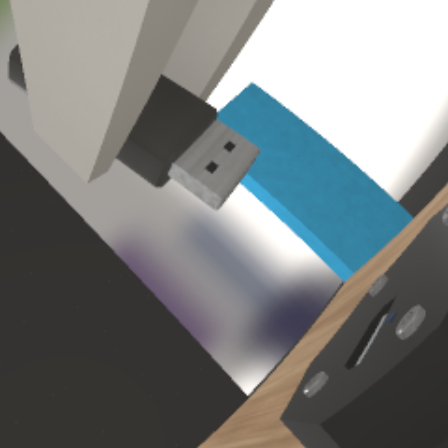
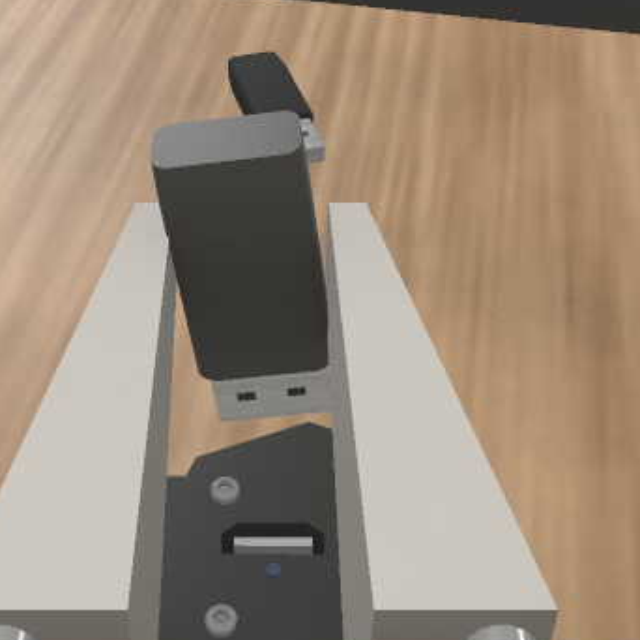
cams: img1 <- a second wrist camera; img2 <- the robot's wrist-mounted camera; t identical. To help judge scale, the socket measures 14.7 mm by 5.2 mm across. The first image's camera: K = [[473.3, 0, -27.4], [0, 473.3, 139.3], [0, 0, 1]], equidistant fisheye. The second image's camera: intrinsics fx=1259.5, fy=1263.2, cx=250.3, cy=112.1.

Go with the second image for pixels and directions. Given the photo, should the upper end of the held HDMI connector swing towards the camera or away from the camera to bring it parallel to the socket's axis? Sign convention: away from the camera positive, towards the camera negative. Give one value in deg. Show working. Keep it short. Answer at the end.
If it were straight, the held HDMI connector would be seen about 43° from end-on
It's seen about 43° from end-on
Its upper end leans 43 - 43 = 0°
Answer: 0
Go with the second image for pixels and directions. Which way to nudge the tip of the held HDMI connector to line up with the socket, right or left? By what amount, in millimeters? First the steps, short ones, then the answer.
Tip at (275,404), socket at (273,538)
Gap along the axis ≈ 31.1 mm
Pushed straight in, it lands at (273,560)
Its miss has a component of 0.4 px right
Scale that way ≈ 7.12 px/mm
Offset = 0.4 / 7.12 = 0.1 mm
Answer: 0.1 mm left
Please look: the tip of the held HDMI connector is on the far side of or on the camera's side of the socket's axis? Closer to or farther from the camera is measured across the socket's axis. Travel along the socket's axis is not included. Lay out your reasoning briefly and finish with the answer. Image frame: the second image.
The second image: tip at (275,404), socket at (273,538)
The first image: tip at (238,182), socket at (369,335)
Let g be the gap along the axis, d the offset away from the second image's camera, and s the offset to the right in the second image
s ≈ 0.1 mm
In the second image it looks 15.9 mm out along the axis: 0.6 g + 0.8 d = 15.9
In the first image it looks 29.6 mm out along the axis: 0.97 g + 0.18 d + 0.17 s = 29.6
Solving: g = 31.1 mm, d = -3.5 mm
Answer: Camera's side
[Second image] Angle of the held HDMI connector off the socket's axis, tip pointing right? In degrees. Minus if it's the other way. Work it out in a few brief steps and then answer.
Tip at (275,404)
30 mm back along its center line: (241,220)
If it were straight, that would be at (278,216)
The difference has a component of 37.7 px left
At about 8.94 px/mm, that's 37.7 / 8.94 = 4.2 mm
Its upper end leans asin(4.2 / 30) = 8° that way, so its tip points right
Answer: 8
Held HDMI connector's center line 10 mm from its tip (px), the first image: (186,145)
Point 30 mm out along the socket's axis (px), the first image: (234,202)
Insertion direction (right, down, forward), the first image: [0.54, 0.60, -0.59]
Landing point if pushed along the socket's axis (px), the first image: (384,324)
